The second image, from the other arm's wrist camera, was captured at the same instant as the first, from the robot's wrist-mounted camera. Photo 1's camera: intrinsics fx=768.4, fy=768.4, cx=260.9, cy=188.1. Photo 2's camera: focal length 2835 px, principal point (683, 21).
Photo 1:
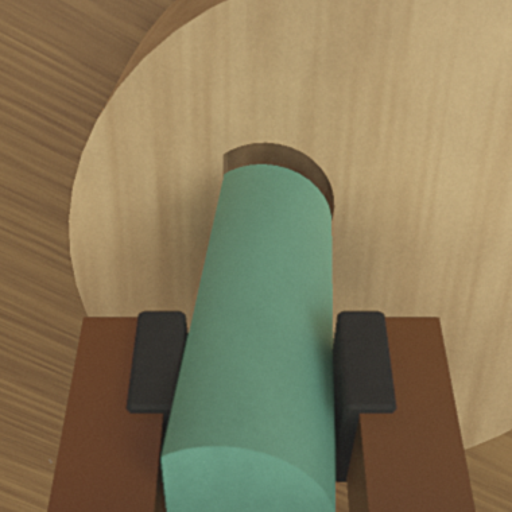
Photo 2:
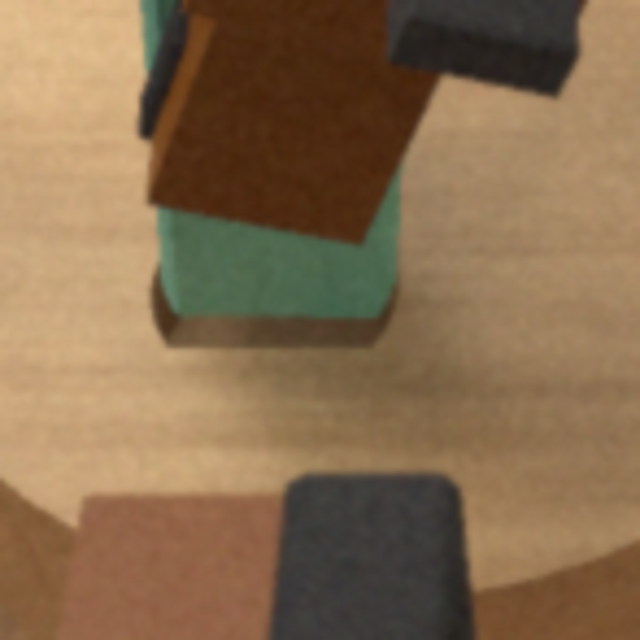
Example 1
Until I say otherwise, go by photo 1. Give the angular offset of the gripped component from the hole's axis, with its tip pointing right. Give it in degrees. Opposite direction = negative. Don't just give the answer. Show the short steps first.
Tip at (263, 223)
50 mm back along its center line: (240, 416)
If it were straight, that would be at (257, 402)
The difference has a component of 16.3 px left
At about 7.0 px/mm, that's 16.3 / 7.0 = 2.3 mm
Its tail end leans asin(2.3 / 50) = 3° that way, so its tip points right
Answer: 3

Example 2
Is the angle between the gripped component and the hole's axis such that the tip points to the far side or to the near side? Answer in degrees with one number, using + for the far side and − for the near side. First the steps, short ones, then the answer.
If it were straight, the gripped component would be seen about 31° from end-on
It's seen about 34° from end-on
Its tail end leans 34 - 31 = 3° to the far side, so its tip points to the near side
Answer: -3

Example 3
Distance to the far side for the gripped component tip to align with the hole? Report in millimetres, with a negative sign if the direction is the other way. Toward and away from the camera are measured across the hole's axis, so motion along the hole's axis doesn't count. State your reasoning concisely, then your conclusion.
Photo 1: tip at (263, 223), hole at (264, 205)
Photo 2: tip at (279, 259), hole at (275, 287)
Let g be the gap along the axis, d the offset away from photo 1's camera, and s the offset to the right in photo 1
s ≈ 0.0 mm
In photo 1 it looks 3.5 mm out along the axis: 0.49 g + 0.87 d = 3.5
In photo 2 it looks 3.1 mm out along the axis: 0.6 g - 0.13 d + 0.79 s = 3.1
Solving: g = 5.4 mm, d = 1.0 mm
Answer: -1.0

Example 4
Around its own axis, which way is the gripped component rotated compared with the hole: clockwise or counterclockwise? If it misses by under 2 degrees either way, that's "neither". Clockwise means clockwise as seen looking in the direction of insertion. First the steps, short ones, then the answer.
Across its tip, its midline runs from (211, 221) to (316, 225)
Matched to the hole, that would run from (211, 220) to (316, 225)
So it's rolled about 1° counterclockwise
Answer: neither
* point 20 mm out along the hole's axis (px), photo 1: (262, 259)
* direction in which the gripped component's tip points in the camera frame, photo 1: [0.07, -0.52, 0.85]
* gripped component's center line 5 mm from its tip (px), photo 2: (279, 234)
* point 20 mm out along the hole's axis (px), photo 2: (262, 179)
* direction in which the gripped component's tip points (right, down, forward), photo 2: [-0.10, 0.63, 0.77]
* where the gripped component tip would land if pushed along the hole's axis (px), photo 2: (283, 288)
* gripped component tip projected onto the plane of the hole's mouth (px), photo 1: (264, 209)

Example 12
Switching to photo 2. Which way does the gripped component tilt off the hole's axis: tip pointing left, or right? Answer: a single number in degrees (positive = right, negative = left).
-3

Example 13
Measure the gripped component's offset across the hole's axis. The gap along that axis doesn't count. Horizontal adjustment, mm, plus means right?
-0.9 mm

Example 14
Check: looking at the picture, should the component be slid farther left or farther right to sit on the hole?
Farther left
